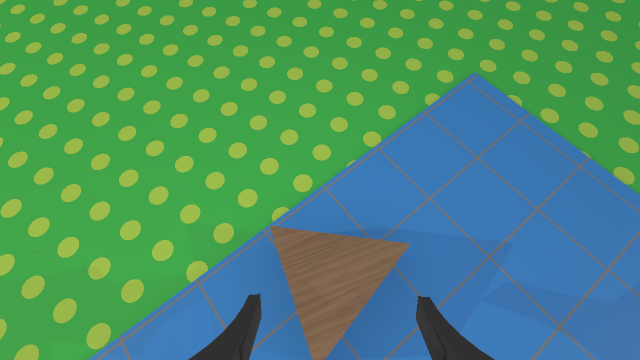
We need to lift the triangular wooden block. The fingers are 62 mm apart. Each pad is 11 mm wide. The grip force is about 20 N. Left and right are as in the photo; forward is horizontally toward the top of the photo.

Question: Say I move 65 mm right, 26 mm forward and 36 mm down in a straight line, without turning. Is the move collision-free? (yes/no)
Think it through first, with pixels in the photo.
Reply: Path of the gripper's tip: (338, 306) to (454, 255)
Height above the table: 53 mm to 17 mm
After 44 mm, a finger hits the triangular wooden block at (346, 282).
Answer: no
